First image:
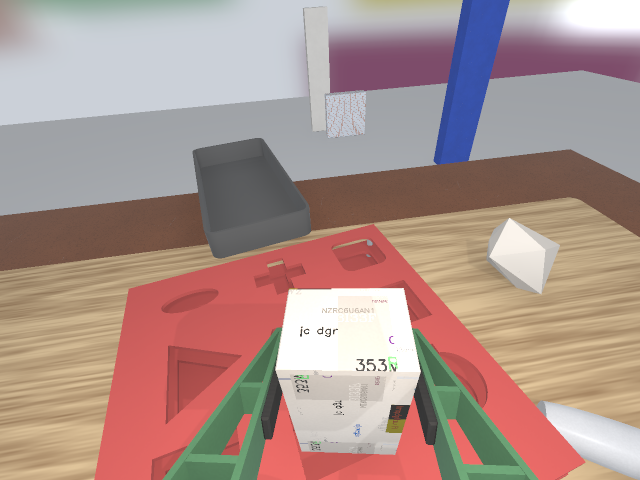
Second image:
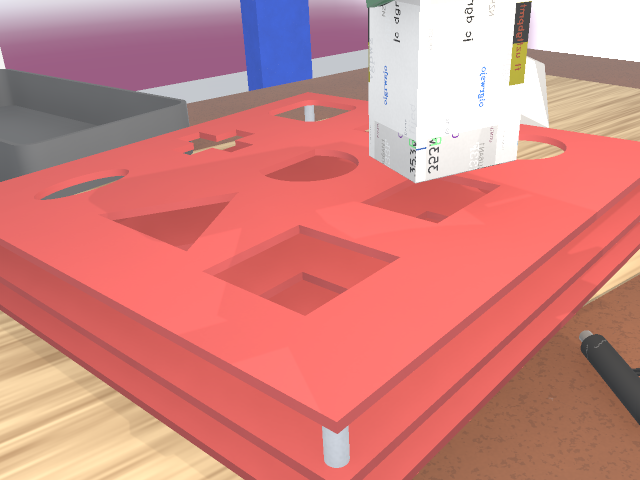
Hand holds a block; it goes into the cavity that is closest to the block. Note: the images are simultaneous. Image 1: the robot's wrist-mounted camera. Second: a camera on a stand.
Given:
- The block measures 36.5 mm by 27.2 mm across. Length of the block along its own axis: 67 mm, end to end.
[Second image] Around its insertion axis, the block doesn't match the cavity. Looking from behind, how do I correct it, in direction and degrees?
Counter-clockwise by 23°
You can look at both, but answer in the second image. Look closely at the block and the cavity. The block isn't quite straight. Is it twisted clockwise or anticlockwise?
clockwise
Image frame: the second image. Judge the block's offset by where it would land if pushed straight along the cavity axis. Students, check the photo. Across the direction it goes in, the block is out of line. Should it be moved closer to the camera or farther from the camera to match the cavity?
Closer
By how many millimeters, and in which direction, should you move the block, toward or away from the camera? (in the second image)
4 mm toward the camera
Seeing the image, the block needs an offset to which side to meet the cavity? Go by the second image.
The left
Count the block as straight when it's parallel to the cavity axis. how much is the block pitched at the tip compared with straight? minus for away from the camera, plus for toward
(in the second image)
-2°
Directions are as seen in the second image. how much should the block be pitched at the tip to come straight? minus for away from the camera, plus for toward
+2°
